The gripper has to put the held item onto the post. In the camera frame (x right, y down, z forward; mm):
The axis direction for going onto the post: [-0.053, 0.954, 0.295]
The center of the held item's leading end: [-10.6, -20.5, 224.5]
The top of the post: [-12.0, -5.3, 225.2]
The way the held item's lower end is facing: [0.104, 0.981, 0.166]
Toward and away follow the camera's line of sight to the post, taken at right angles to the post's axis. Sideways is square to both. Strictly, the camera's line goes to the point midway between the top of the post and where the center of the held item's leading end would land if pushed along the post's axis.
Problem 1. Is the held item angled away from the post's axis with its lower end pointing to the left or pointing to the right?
Right
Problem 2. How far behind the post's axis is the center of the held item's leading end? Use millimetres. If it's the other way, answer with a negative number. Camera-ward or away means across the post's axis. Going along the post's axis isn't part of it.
4
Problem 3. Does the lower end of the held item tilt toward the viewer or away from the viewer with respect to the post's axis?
Toward
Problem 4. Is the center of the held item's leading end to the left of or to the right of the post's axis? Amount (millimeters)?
Right, 1 mm
